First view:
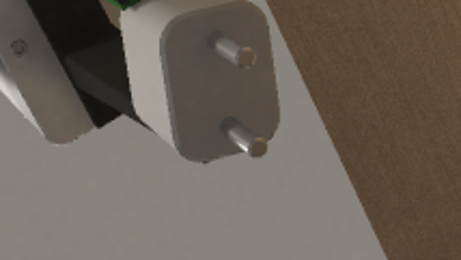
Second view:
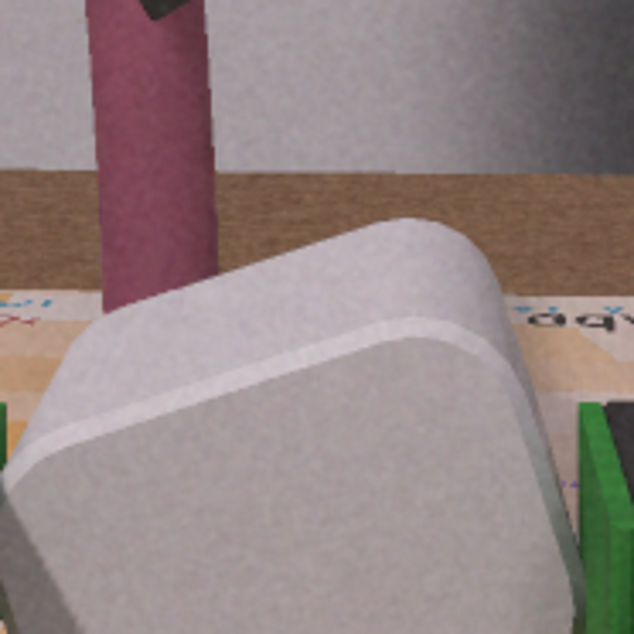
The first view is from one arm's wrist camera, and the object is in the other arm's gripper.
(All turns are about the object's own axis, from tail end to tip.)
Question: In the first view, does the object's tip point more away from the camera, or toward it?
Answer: Toward
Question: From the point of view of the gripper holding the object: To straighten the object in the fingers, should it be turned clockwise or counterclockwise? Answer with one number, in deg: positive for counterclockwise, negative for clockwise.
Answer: -18
